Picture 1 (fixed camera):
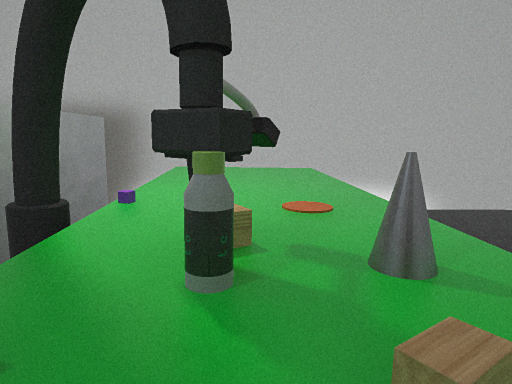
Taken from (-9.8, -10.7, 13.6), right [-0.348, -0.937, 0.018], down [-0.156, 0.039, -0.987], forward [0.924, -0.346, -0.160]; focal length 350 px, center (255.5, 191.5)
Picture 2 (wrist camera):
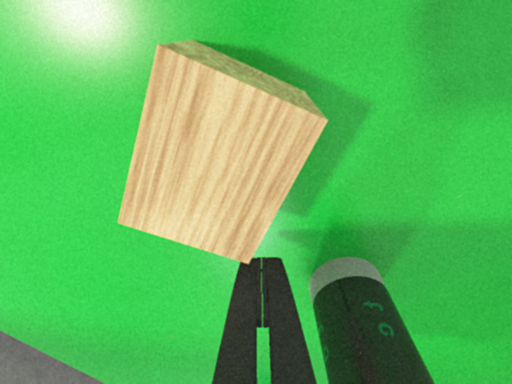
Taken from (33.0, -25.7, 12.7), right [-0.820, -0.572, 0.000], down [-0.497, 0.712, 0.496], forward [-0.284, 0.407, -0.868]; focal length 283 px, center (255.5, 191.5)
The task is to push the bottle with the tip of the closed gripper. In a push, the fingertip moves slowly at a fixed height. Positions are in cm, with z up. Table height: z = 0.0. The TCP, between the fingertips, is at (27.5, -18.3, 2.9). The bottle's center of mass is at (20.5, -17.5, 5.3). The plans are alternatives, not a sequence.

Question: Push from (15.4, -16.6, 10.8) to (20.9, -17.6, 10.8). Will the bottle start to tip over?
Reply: Yes.

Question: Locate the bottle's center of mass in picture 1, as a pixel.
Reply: (209, 227)

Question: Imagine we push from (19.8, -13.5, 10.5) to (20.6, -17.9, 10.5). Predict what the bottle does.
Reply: It starts to tip over.

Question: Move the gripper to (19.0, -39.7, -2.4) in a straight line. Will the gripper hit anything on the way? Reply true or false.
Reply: true

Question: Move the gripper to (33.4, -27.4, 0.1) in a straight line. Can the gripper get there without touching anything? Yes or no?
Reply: No
